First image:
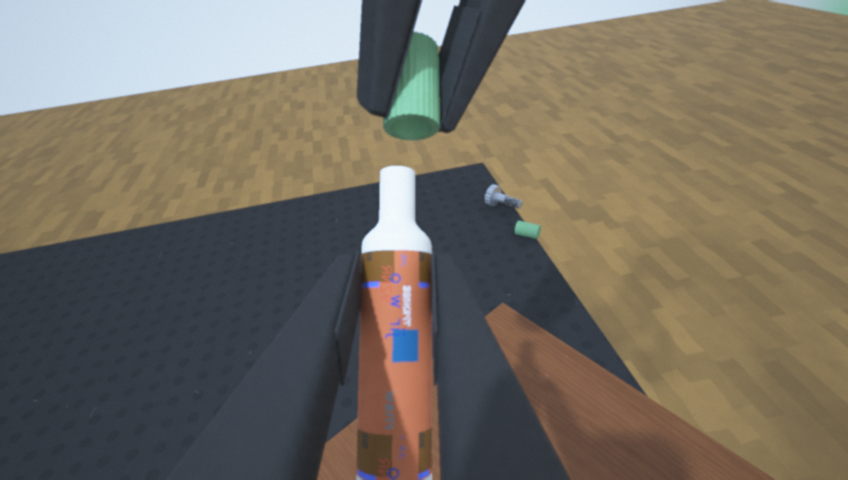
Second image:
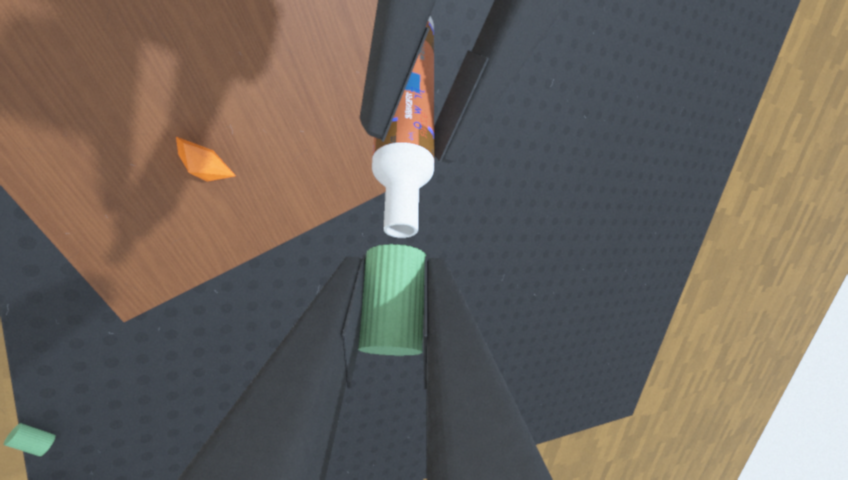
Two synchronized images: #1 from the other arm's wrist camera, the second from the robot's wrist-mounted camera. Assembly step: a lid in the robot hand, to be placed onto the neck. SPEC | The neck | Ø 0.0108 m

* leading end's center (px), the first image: (411,128)
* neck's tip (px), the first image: (397,171)
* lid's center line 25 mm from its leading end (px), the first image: (411,56)
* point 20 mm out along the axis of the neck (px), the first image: (398,112)
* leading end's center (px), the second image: (396,255)
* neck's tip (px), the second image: (400,230)
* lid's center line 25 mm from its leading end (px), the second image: (391,342)
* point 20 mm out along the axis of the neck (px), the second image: (398,290)
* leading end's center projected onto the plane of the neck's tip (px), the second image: (397,219)
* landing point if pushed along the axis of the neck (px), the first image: (411,164)
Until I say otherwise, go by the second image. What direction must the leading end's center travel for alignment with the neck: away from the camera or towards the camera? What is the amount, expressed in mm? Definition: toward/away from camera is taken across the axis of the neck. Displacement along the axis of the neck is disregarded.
away, 8 mm
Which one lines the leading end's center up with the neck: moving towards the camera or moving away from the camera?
away
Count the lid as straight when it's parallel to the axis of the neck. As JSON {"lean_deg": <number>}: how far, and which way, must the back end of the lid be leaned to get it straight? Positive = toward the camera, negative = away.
{"lean_deg": 3}
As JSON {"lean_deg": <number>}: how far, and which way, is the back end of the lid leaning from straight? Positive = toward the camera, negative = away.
{"lean_deg": -3}
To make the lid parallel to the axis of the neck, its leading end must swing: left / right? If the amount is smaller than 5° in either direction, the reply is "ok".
ok
